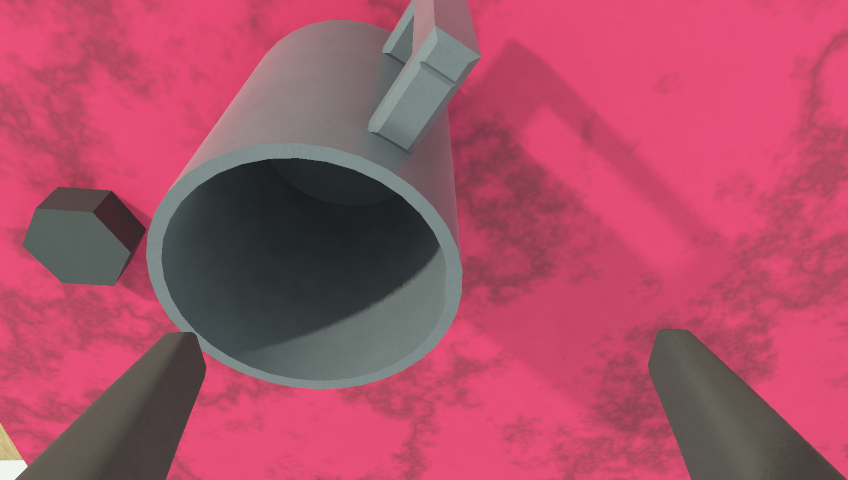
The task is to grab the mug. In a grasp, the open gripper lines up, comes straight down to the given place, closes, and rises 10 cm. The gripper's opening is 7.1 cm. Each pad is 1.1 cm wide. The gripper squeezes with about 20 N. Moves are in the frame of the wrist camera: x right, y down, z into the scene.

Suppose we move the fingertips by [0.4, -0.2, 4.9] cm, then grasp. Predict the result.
The fingers miss it, and close on air.
